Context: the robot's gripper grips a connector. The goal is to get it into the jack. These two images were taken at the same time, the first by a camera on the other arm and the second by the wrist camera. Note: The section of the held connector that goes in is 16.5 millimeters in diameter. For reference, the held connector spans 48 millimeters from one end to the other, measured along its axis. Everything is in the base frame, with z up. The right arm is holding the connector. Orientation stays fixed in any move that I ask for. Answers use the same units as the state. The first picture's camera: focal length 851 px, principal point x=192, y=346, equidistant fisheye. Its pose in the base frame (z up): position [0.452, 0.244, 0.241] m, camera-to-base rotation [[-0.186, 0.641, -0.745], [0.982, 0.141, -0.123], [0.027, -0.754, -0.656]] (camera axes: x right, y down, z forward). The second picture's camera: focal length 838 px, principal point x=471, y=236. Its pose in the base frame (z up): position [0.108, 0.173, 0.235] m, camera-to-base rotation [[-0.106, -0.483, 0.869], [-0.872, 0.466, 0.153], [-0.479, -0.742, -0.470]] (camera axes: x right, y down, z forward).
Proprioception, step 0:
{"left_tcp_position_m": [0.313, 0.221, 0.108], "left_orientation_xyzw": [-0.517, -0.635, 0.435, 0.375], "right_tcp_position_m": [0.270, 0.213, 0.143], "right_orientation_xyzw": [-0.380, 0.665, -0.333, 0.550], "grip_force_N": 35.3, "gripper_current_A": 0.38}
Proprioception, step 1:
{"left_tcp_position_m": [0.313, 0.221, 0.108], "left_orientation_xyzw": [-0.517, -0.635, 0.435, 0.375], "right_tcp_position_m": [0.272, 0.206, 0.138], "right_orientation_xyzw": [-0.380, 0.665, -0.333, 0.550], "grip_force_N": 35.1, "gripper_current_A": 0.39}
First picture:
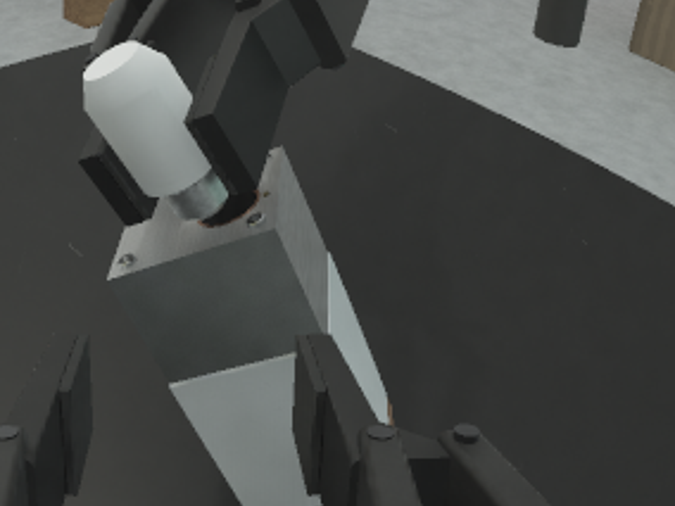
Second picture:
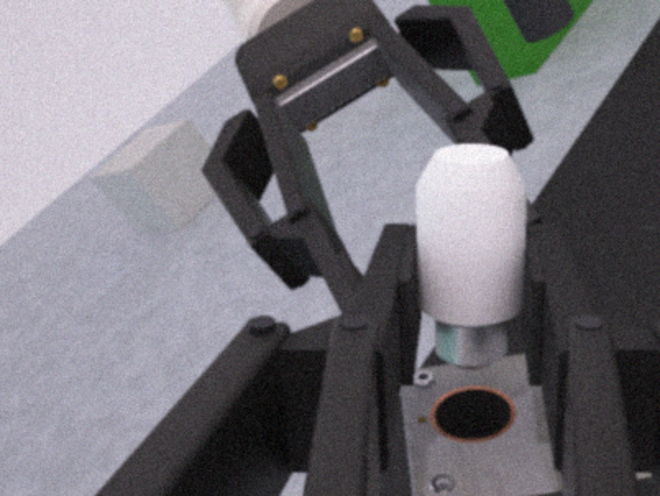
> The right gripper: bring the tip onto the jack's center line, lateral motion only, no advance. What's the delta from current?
[-0.010, 0.001, 0.001]
